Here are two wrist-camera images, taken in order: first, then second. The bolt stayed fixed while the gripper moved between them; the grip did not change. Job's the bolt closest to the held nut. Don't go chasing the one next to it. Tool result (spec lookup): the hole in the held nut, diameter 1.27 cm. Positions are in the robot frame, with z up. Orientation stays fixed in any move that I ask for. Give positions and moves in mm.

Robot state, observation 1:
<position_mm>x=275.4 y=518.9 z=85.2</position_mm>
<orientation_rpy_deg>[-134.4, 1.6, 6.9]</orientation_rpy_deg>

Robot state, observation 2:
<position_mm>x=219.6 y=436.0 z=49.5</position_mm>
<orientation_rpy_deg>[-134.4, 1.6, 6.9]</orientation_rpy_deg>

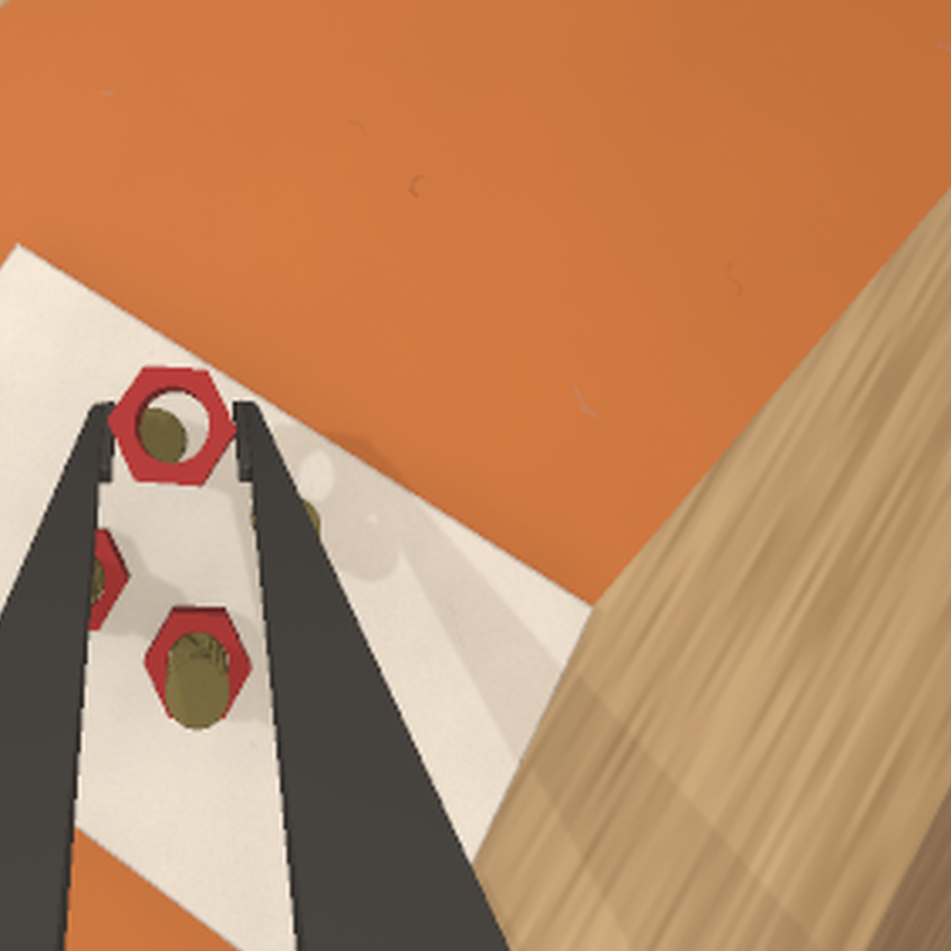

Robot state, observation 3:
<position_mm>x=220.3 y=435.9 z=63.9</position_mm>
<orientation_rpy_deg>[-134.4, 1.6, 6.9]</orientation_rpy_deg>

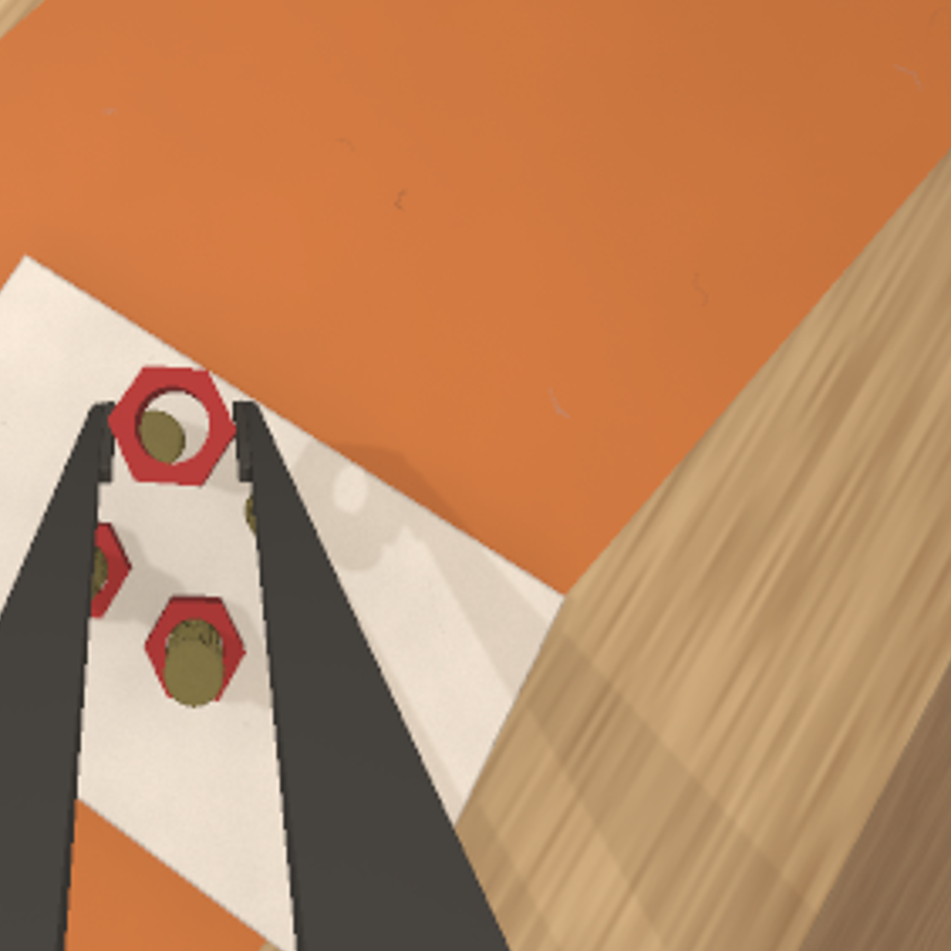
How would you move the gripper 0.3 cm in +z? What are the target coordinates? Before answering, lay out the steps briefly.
Now at x=220.3 y=435.9 z=63.9
Move by x=0.0 y=0.0 z=3.0
x: 220.3 + 0.0 = 220.3
y: 435.9 + 0.0 = 435.9
z: 63.9 + 3.0 = 66.9
Final answer: x=220.3 y=435.9 z=66.9
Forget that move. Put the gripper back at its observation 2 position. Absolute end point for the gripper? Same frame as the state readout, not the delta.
x=219.6 y=436.0 z=49.5
